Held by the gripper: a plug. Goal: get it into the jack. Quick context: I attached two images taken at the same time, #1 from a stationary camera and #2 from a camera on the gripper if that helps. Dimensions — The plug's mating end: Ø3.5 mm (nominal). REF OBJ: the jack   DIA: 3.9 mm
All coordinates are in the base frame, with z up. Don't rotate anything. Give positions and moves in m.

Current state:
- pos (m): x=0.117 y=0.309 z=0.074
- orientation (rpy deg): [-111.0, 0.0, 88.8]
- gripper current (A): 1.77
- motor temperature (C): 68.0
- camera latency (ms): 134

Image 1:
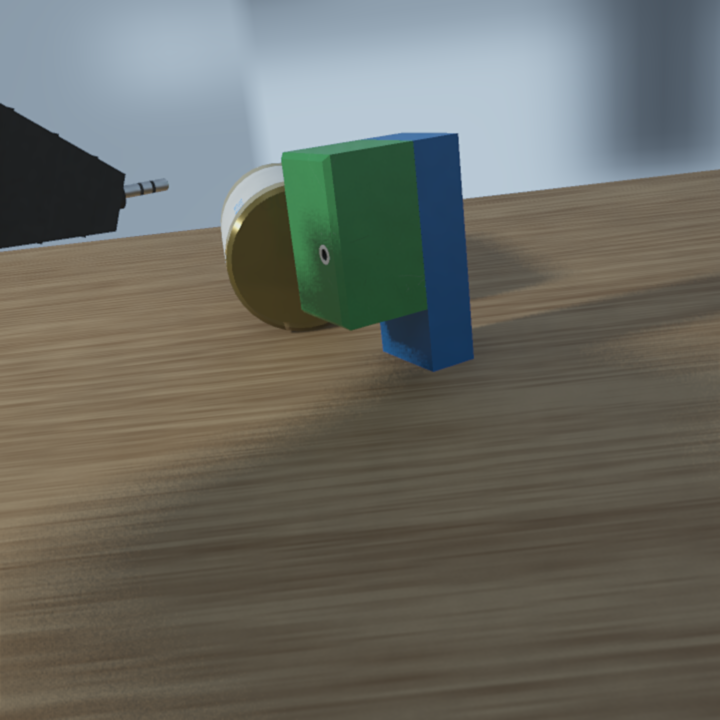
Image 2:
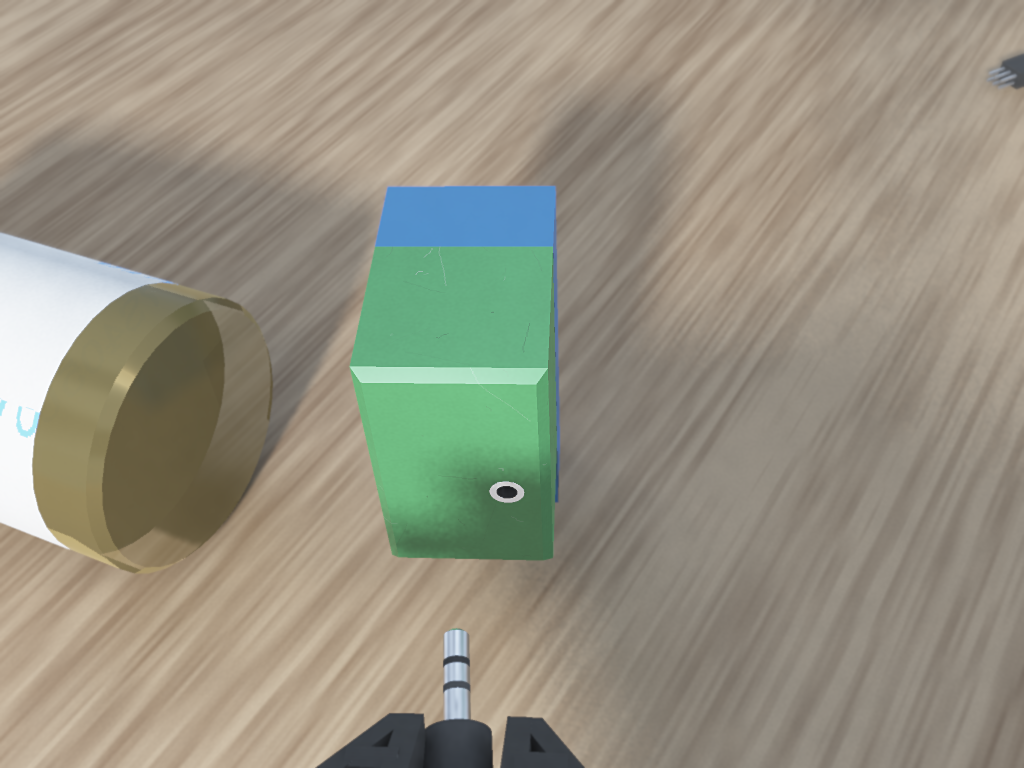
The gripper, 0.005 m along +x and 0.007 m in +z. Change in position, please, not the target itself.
x=0.005 y=0.000 z=0.007

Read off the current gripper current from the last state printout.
1.77 A
